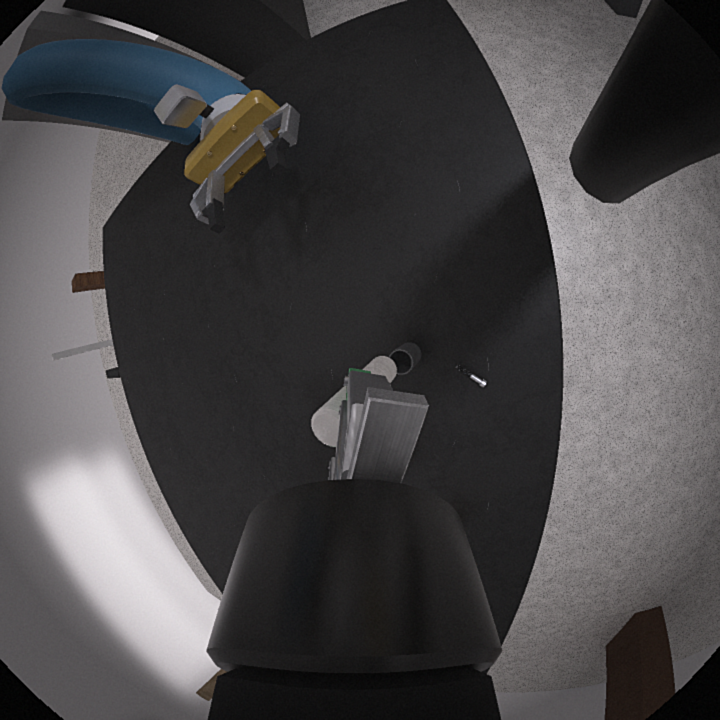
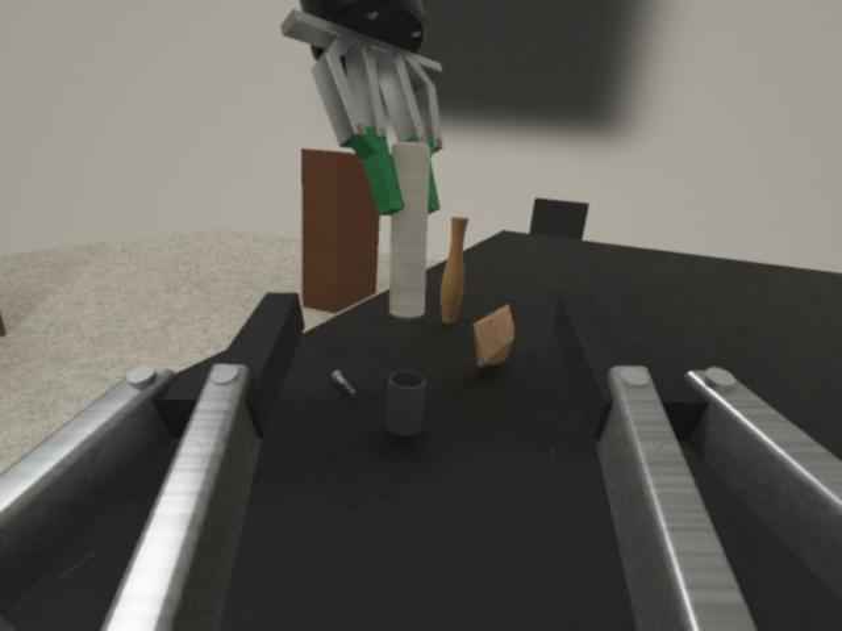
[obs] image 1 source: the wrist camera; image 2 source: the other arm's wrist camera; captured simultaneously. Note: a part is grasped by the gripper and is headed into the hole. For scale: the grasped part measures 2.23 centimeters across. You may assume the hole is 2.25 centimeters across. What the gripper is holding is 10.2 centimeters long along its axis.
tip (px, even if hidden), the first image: (383, 368)
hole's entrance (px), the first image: (400, 362)
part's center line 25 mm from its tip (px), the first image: (374, 379)
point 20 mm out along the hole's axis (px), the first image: (394, 367)
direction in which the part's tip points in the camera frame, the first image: [0.35, -0.25, 0.90]
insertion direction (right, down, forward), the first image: [0.43, -0.21, 0.88]
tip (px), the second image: (406, 315)
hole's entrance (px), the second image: (407, 379)
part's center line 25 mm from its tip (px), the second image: (407, 276)
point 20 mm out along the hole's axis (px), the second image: (409, 352)
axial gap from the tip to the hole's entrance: 47.9 mm
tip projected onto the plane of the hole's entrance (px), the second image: (401, 382)
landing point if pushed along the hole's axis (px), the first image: (400, 355)

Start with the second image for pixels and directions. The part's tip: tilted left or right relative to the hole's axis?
right

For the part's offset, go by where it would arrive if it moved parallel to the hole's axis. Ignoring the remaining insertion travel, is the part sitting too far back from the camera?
No.

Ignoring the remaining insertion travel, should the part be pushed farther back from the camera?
Yes.

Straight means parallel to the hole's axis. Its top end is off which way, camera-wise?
Away from the camera.

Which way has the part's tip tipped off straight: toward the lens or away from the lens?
Toward the lens, by 4°.

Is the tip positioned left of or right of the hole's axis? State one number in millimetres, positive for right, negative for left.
-3.5

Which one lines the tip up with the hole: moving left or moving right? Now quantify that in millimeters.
3.5 mm right

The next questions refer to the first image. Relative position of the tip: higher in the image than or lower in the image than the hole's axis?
higher

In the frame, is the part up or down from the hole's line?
It's up from the line in the frame.
